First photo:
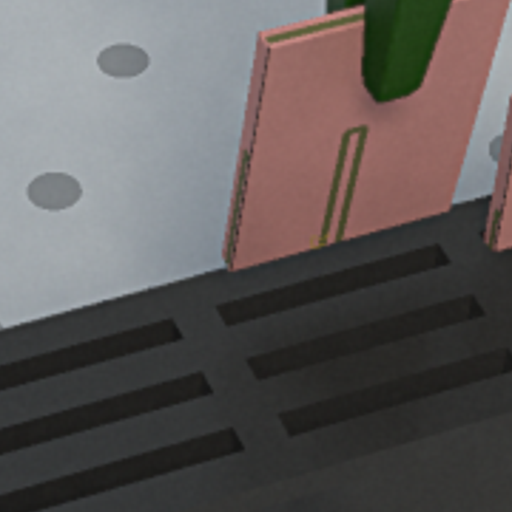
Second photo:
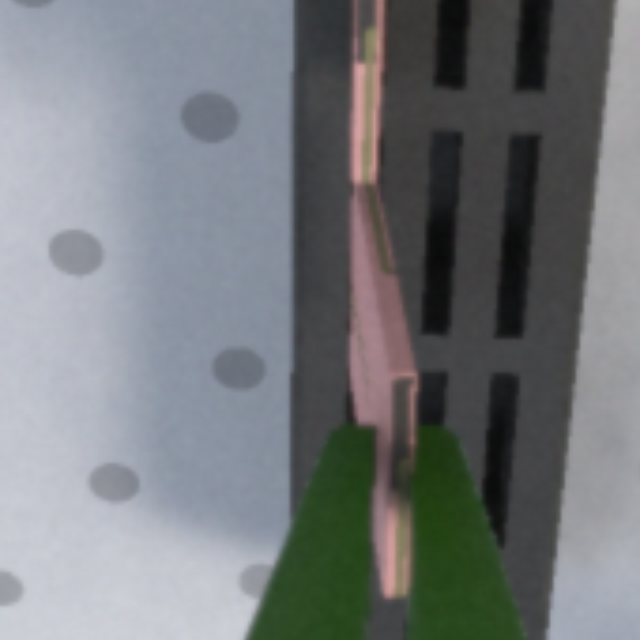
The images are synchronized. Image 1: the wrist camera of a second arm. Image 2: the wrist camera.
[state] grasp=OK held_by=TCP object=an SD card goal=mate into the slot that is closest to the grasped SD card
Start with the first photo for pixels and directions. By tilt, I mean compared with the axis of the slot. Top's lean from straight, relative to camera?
6° toward the camera.

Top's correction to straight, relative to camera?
6° away from the camera.

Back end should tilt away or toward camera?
away

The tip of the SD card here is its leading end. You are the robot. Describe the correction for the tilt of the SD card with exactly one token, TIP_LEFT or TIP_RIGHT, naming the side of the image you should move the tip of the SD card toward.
TIP_RIGHT

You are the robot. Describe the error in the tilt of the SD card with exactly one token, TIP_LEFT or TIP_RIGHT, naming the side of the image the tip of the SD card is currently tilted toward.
TIP_LEFT
